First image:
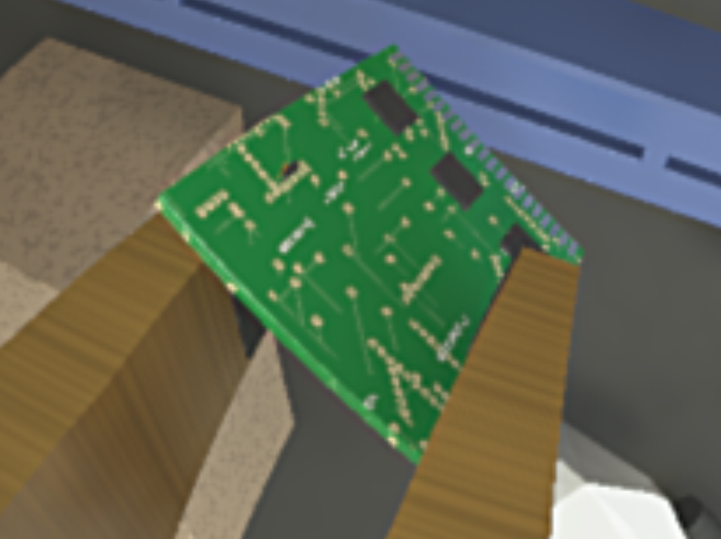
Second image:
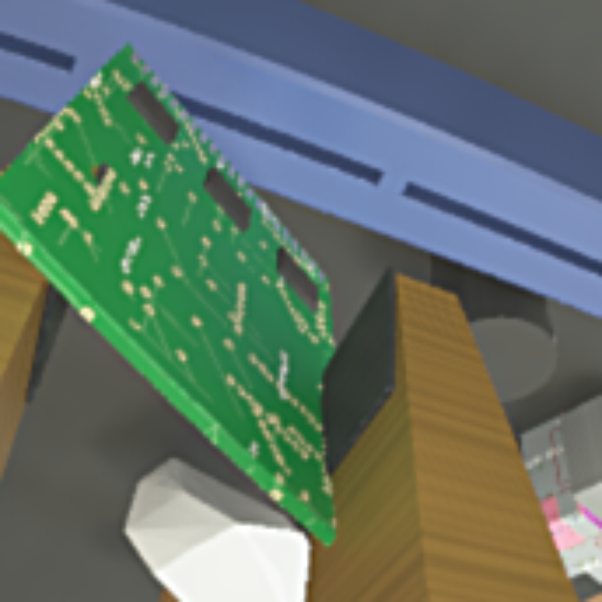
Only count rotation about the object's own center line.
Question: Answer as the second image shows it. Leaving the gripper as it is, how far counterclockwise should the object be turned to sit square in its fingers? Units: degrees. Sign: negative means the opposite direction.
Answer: +30
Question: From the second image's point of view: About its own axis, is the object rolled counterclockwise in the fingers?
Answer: no
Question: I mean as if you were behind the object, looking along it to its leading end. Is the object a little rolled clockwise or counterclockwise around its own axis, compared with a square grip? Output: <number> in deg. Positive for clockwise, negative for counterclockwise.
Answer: +30
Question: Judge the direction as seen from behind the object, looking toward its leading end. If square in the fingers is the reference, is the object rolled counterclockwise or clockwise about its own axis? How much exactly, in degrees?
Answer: clockwise, 30°
